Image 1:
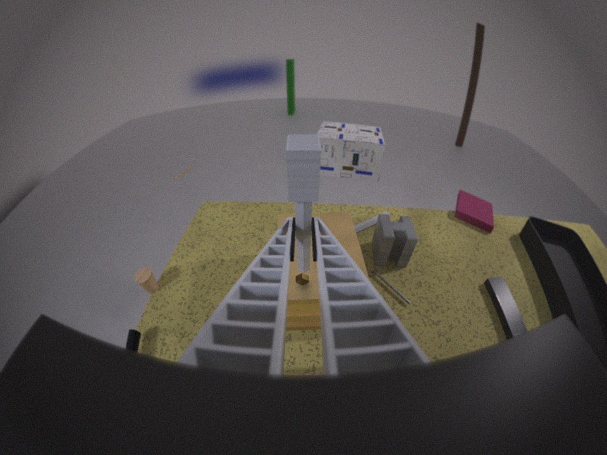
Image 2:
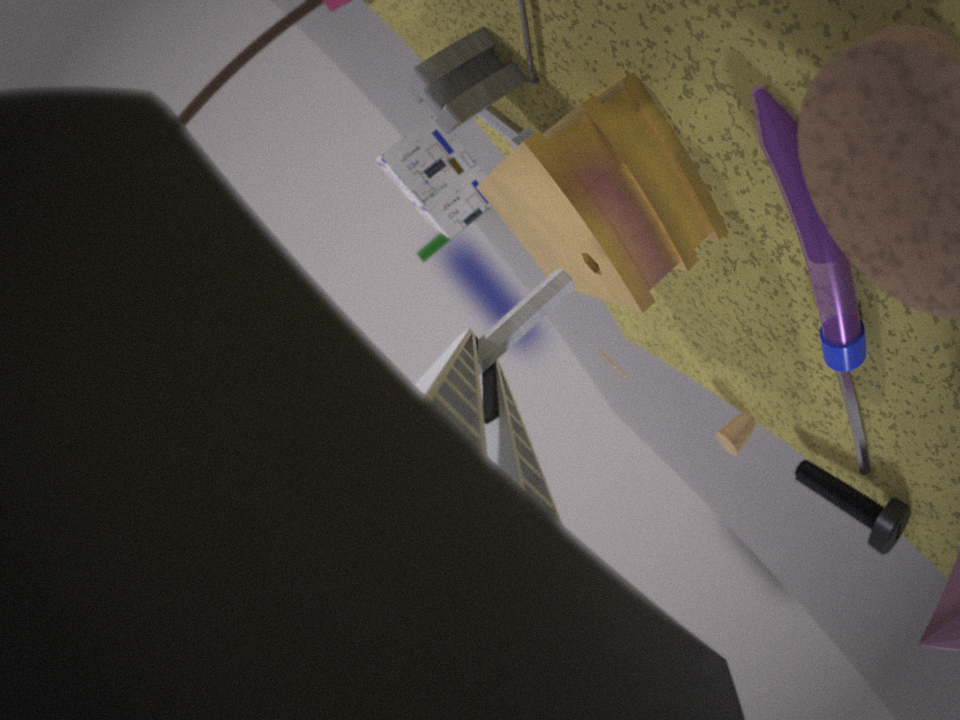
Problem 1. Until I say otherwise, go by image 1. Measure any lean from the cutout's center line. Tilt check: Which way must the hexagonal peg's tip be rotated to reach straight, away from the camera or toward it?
The tip must be rotated 7° toward the camera.

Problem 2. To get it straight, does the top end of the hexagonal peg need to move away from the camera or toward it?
Away

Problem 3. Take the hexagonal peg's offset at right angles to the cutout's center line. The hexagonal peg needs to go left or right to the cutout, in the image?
Left

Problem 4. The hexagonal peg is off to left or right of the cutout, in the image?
Right

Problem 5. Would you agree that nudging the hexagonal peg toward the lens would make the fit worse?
No

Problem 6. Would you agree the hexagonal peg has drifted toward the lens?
No
